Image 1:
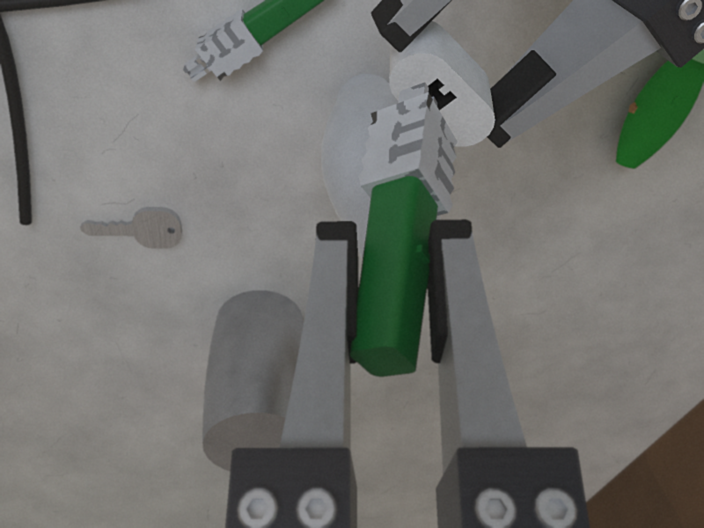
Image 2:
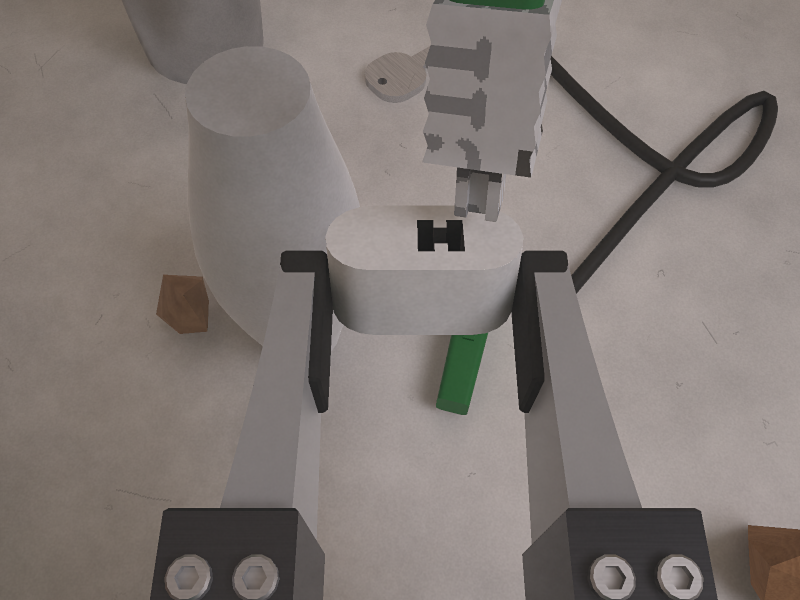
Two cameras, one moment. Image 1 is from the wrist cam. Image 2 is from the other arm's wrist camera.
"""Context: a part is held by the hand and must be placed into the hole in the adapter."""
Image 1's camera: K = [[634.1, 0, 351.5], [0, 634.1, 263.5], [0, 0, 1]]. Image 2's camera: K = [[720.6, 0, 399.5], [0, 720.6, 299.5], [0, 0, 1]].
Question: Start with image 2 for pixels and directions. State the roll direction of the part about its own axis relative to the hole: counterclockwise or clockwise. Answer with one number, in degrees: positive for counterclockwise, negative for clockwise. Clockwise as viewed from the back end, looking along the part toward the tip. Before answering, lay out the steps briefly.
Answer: Across its tip, its midline runs from (458, 205) to (499, 211)
Matched to the hole, that would run from (457, 208) to (500, 208)
So it's rolled about 15° clockwise
Answer: -15
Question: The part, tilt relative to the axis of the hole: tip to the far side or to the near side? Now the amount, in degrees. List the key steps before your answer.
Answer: If it were straight, the part would be seen about 50° from end-on
It's seen about 57° from end-on
Its back end leans 57 - 50 = 7° to the far side, so its tip points to the near side
Answer: Near side, 7 degrees
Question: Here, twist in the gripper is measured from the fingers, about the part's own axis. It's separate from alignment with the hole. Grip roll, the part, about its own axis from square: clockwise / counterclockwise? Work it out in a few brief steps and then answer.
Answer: Across its tip, its midline runs from (458, 205) to (499, 211)
Square in the fingers, that would run from (462, 200) to (495, 216)
So it's rolled about 29° counterclockwise
Answer: Counterclockwise
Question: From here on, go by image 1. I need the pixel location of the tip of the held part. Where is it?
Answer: (418, 96)
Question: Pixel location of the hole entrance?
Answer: (435, 97)
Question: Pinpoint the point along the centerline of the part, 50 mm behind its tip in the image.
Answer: (396, 263)
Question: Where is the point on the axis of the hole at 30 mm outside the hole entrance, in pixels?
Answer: (439, 177)
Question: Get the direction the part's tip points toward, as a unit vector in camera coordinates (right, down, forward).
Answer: [0.15, -0.81, 0.57]
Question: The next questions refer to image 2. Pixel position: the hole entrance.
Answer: (440, 235)
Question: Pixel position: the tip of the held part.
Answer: (478, 208)
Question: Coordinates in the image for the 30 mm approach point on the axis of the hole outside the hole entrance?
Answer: (449, 70)
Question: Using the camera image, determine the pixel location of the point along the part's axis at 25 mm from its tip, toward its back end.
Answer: (493, 54)
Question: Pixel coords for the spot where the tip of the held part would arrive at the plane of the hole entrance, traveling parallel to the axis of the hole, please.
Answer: (476, 233)
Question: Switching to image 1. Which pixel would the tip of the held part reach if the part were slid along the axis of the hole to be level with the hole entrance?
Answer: (418, 83)
